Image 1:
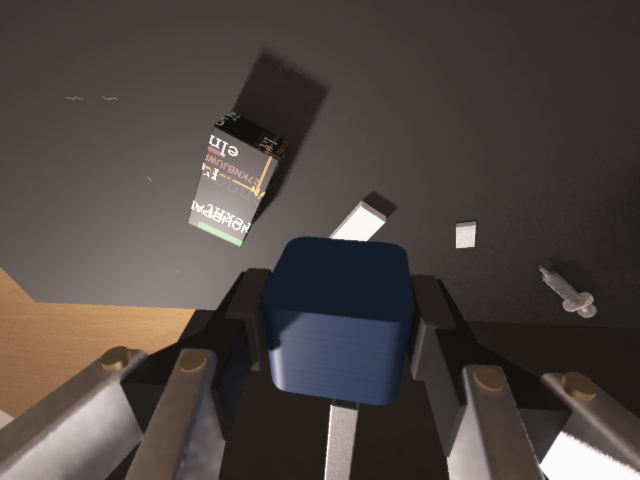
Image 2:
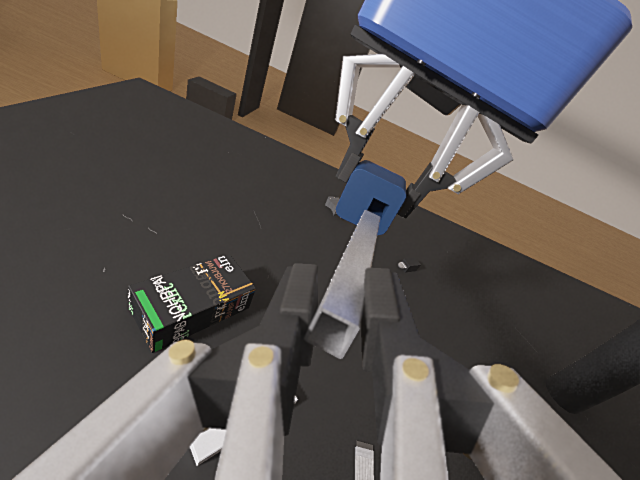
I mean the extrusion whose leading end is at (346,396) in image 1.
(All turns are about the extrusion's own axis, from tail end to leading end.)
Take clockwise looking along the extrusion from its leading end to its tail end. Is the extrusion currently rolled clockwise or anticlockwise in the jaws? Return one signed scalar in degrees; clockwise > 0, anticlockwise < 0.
-22.0

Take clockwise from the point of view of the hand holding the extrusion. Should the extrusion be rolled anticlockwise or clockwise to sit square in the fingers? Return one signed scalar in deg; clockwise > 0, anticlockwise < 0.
-22.0

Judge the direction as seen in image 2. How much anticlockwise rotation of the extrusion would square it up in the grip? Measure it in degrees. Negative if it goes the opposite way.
22.0

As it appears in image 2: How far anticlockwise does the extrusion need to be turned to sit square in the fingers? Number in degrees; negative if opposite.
22.0
